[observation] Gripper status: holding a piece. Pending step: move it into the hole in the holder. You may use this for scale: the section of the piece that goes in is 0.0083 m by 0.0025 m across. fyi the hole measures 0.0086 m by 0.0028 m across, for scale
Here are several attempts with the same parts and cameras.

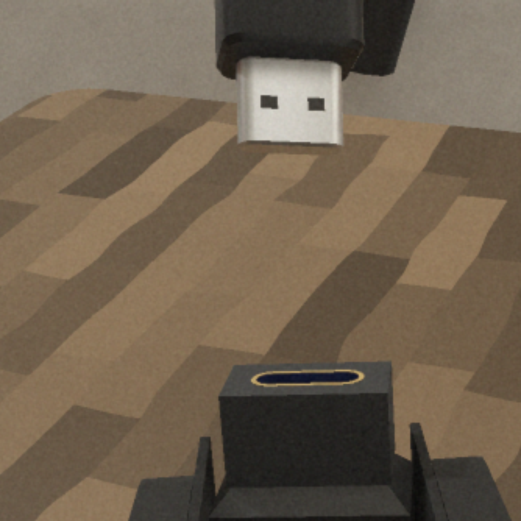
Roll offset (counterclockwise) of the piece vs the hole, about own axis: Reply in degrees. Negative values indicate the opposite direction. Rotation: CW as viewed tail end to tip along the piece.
17
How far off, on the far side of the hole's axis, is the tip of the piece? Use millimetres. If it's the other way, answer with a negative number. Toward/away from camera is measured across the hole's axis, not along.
0.0
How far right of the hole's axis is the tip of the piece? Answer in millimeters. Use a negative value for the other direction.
-0.1
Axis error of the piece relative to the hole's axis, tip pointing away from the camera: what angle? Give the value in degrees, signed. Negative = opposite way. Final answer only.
-28

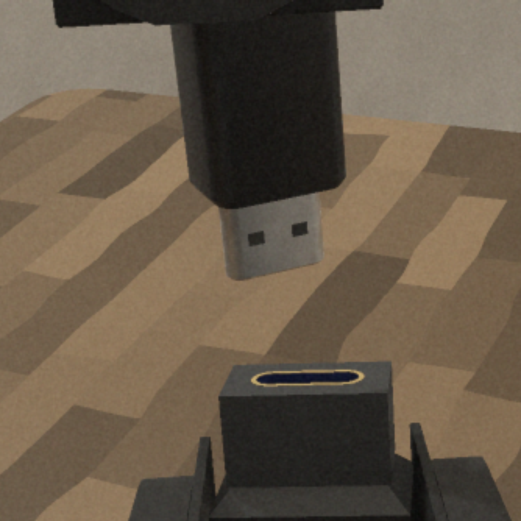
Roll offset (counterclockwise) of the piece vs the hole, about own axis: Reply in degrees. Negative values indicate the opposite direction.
28
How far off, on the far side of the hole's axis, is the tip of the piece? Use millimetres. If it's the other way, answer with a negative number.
0.4
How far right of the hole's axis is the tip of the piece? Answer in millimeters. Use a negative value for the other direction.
-2.0
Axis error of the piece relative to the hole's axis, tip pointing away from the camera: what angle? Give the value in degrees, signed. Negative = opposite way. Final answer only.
8

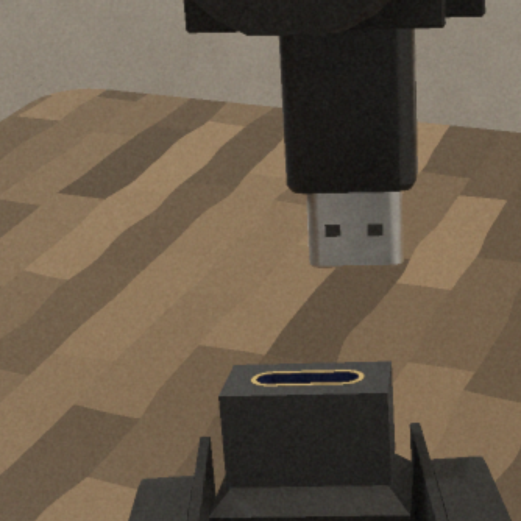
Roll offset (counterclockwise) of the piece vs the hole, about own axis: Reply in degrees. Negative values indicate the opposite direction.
-1
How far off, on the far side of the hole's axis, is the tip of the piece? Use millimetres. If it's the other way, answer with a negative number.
9.3
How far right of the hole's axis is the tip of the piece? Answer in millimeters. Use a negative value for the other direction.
4.7
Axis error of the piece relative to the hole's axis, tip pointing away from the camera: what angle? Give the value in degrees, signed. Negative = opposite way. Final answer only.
-2

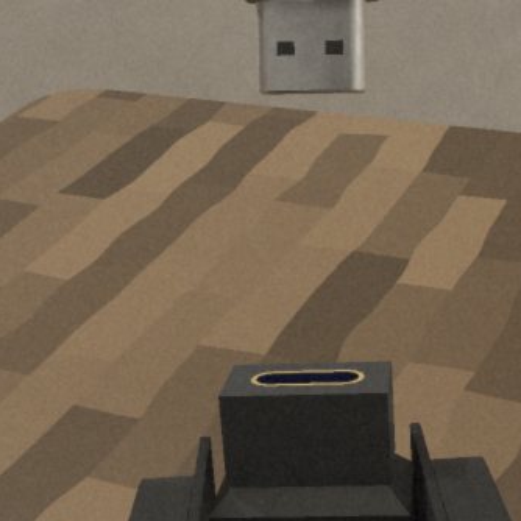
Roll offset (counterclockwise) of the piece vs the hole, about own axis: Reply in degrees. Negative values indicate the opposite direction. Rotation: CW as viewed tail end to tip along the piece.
0
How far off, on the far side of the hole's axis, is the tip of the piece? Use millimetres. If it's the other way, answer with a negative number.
-0.2
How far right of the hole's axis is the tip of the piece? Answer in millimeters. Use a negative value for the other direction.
1.8
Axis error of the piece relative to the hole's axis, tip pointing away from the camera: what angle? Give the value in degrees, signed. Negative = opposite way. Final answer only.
-8

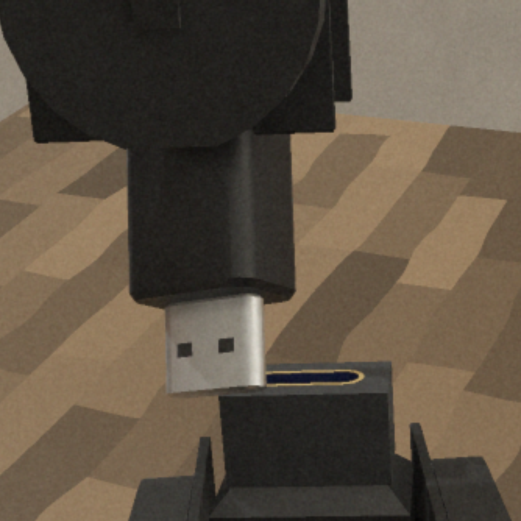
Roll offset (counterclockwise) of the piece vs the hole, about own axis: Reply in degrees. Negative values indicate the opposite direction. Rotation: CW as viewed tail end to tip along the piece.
-22
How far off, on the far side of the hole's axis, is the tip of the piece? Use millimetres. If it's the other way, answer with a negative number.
-9.9
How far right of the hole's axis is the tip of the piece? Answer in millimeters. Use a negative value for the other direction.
-7.2
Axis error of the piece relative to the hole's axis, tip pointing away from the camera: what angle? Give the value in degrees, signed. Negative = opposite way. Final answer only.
-26

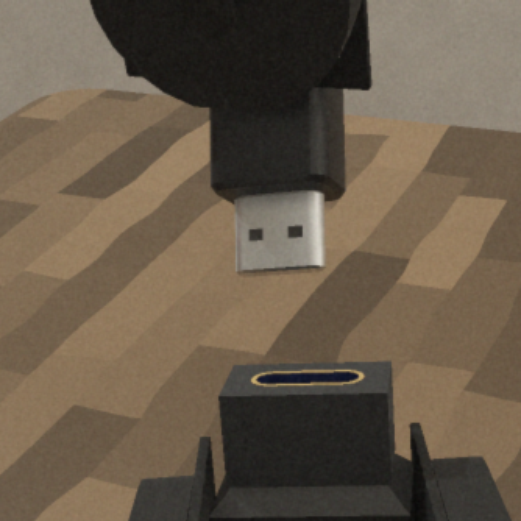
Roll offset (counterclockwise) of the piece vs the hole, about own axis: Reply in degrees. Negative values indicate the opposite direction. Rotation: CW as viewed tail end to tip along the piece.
-10
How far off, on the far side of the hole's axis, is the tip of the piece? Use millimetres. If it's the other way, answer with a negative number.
10.9
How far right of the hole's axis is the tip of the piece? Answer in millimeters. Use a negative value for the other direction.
-1.7
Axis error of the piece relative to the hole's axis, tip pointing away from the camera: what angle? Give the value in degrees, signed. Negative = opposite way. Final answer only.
-24

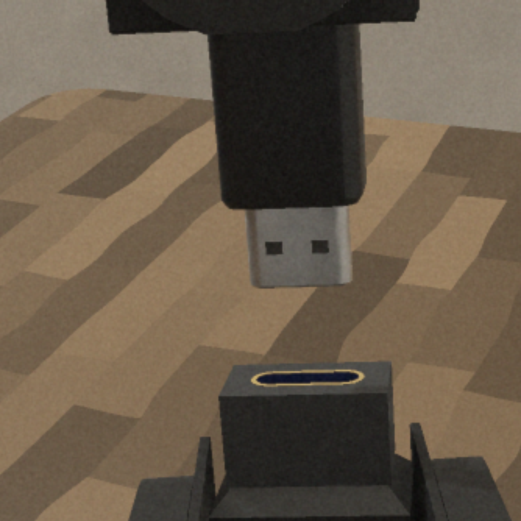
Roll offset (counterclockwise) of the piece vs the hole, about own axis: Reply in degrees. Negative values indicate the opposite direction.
0
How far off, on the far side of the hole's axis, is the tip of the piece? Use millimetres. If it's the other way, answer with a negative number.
0.0
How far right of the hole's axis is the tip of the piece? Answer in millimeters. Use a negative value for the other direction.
0.0
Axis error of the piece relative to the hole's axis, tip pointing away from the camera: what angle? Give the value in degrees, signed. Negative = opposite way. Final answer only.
0

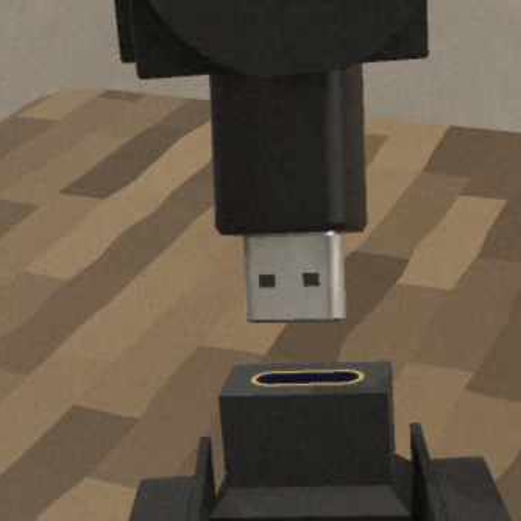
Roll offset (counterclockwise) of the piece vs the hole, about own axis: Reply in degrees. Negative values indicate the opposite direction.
-11
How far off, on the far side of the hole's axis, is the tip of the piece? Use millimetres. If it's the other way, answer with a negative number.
-1.5
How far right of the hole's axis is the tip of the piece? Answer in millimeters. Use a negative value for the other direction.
-0.7
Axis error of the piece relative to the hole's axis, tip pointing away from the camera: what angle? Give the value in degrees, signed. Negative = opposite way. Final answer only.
-14
